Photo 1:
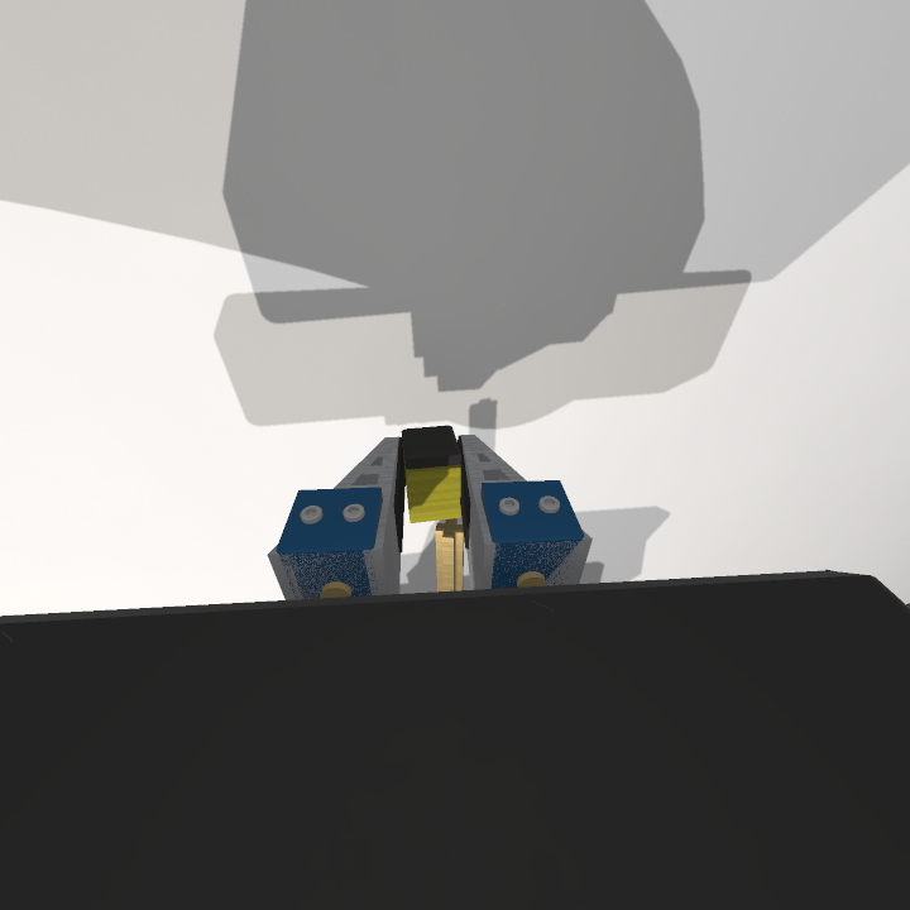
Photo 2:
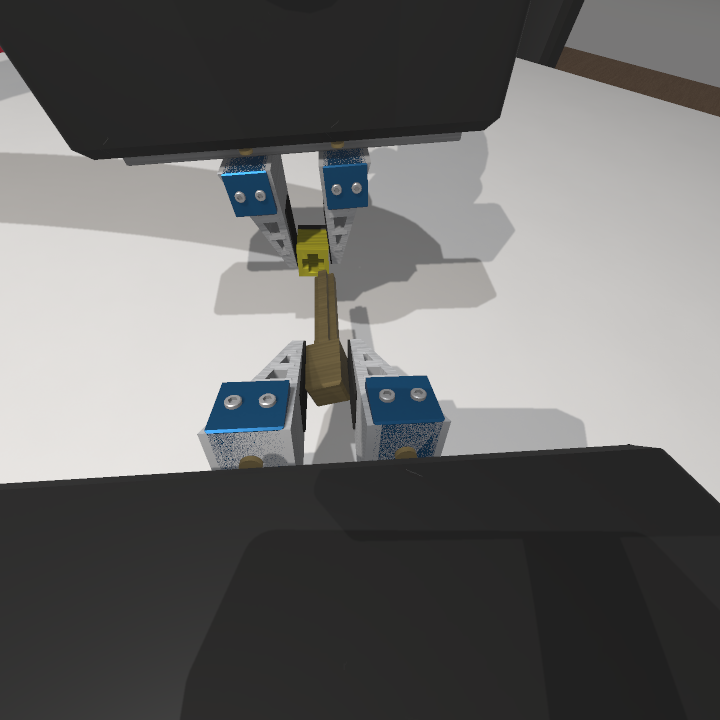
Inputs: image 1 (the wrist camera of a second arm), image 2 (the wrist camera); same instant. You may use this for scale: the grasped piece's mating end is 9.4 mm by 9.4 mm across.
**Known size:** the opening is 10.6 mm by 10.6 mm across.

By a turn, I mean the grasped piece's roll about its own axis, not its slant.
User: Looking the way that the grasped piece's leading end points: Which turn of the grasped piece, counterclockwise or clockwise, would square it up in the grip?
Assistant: Clockwise
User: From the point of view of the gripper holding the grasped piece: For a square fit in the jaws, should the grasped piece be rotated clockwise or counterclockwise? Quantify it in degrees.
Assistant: 17° clockwise
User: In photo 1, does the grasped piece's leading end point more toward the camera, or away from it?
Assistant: Toward
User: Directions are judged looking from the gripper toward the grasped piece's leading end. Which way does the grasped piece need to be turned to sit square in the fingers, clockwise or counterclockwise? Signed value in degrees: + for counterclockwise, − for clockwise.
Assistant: -17
